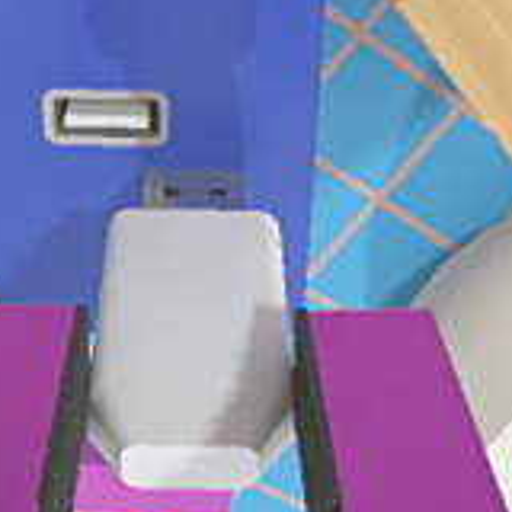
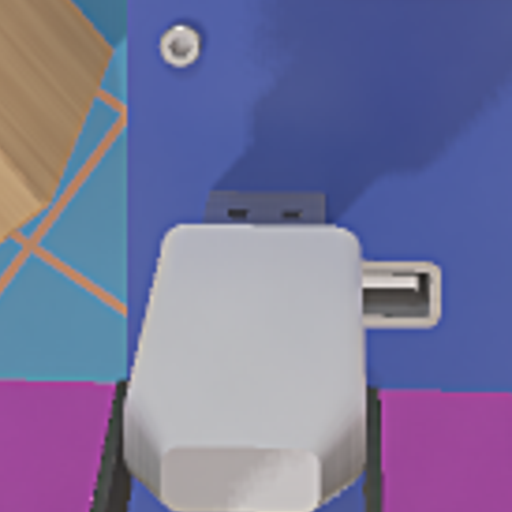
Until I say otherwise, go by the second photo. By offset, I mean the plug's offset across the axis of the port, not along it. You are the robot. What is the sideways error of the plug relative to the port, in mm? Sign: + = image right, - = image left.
-10.7 mm
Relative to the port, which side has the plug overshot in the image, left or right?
Left
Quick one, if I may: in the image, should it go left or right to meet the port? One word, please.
right
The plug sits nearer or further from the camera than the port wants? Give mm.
Nearer, 8.3 mm.
